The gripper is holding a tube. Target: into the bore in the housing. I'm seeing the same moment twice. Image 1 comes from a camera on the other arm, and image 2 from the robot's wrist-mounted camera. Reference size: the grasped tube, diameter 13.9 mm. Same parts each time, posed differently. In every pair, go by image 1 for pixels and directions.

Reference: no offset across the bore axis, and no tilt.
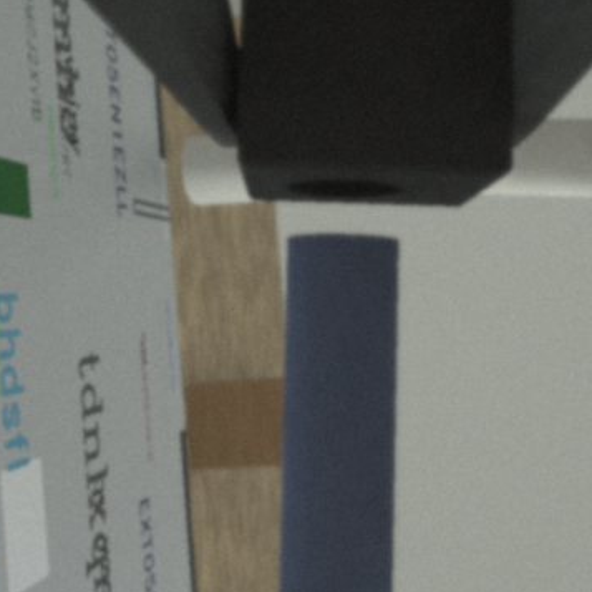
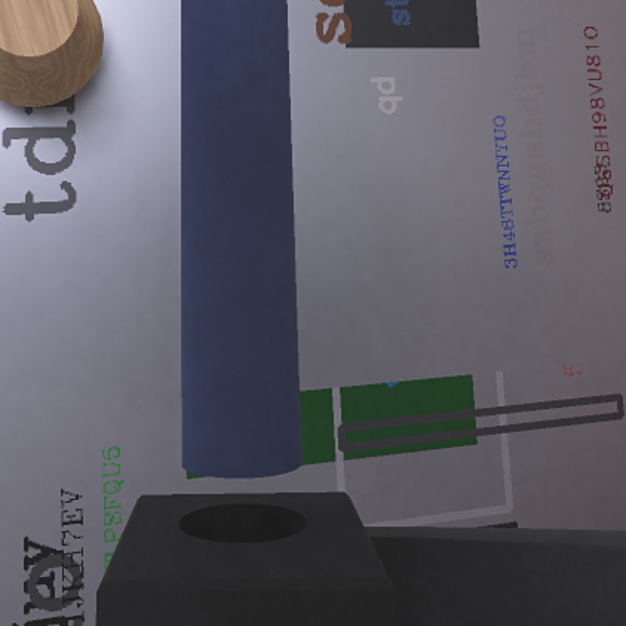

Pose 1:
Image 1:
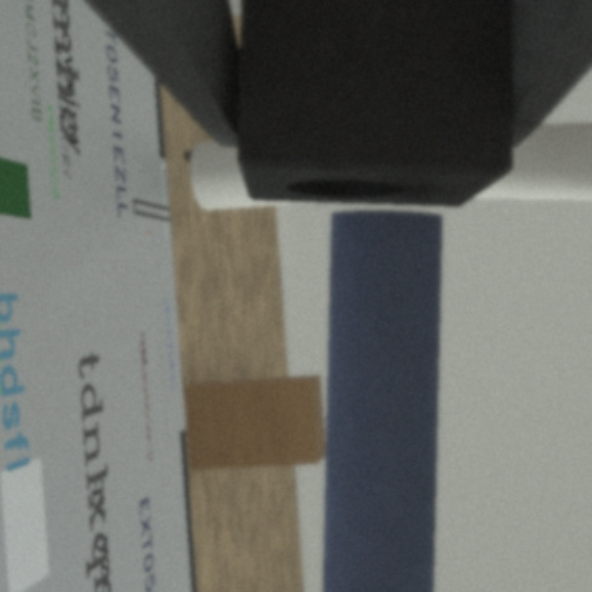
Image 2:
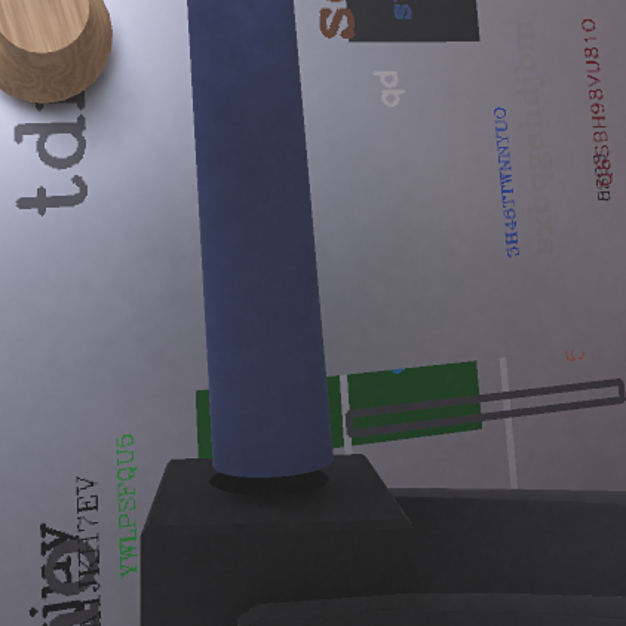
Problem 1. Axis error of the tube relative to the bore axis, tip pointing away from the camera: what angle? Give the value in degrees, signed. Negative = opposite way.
-2.2
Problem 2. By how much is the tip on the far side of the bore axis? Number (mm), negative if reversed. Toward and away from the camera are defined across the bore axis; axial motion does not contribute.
0.1
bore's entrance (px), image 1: [344, 189]
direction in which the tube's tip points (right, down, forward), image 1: [0.02, -1.00, -0.01]

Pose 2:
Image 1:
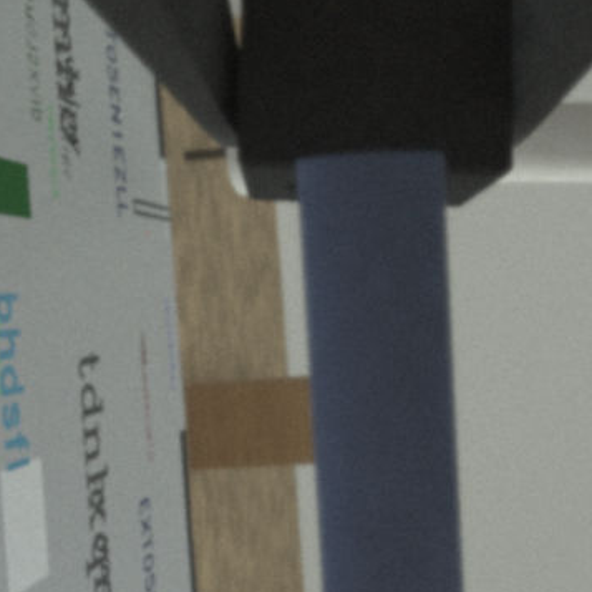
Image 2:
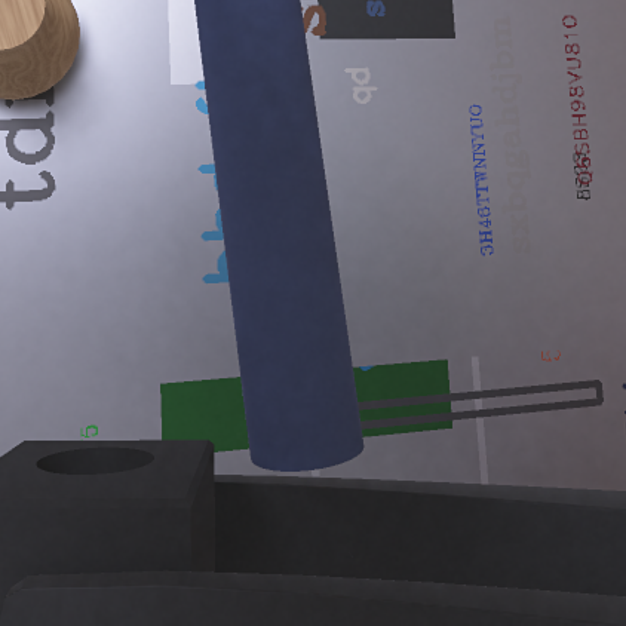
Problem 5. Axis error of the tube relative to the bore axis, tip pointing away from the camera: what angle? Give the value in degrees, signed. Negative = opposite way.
-6.4
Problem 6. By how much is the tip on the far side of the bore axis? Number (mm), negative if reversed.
-26.1
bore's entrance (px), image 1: [344, 189]
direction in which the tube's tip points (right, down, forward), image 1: [-0.05, -1.00, -0.08]

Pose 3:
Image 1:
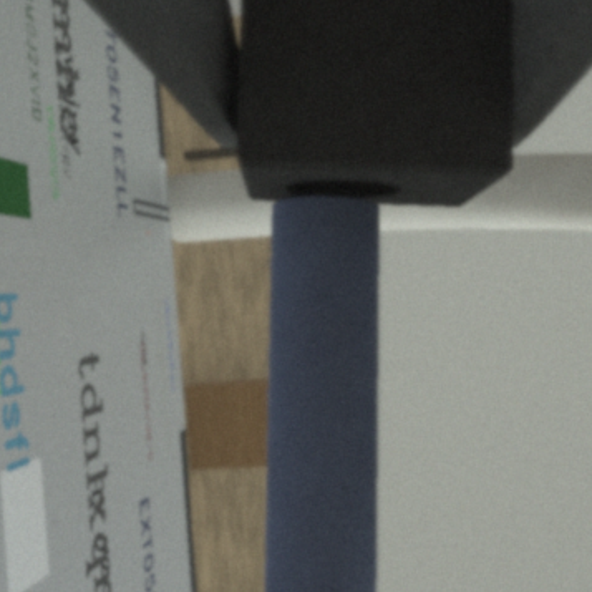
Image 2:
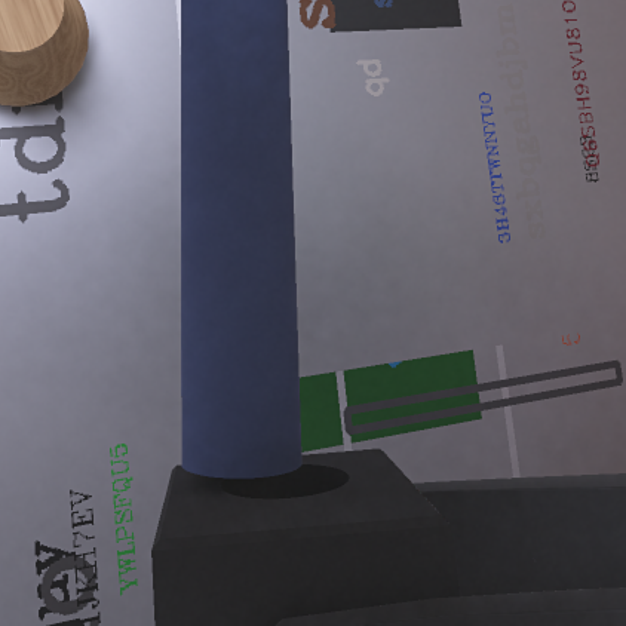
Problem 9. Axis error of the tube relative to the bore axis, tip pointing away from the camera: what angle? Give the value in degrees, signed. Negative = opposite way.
3.3
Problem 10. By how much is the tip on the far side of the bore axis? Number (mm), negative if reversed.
4.6
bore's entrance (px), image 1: [344, 189]
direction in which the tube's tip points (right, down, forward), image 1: [0.01, -1.00, 0.09]
